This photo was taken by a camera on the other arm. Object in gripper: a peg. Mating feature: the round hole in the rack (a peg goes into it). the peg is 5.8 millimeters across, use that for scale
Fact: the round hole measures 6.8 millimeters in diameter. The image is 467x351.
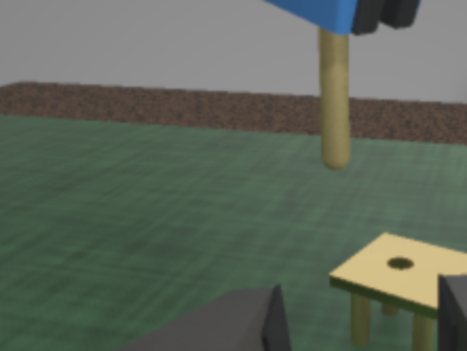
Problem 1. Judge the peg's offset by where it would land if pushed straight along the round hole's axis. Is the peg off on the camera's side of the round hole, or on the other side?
the camera's side
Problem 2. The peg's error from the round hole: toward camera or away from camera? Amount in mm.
Toward camera, 6.2 mm.
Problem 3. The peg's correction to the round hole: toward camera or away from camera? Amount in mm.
Away from camera, 6.2 mm.
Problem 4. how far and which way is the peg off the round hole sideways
15.3 mm left
